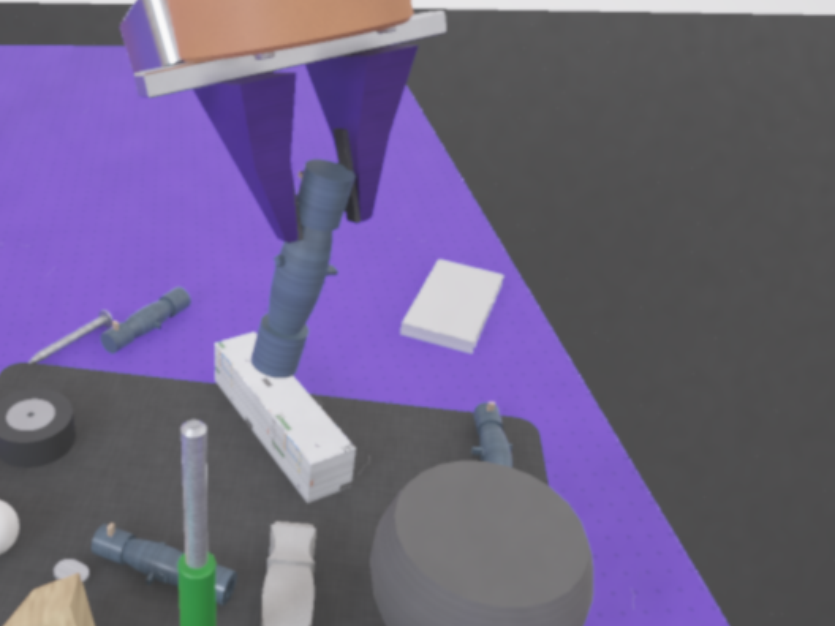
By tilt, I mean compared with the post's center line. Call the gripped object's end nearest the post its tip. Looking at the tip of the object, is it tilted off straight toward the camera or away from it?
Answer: Toward
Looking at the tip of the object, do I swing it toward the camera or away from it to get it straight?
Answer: Away
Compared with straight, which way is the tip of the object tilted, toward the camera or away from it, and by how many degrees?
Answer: Toward the camera, 2°
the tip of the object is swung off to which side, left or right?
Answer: left
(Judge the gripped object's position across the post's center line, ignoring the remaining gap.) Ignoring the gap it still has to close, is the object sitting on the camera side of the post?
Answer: No
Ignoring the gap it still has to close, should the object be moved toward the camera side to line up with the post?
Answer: Yes
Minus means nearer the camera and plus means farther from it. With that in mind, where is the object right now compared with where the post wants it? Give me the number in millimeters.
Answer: +20.1 mm
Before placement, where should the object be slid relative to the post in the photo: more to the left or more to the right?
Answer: It should be slid more to the left.
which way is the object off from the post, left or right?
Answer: right
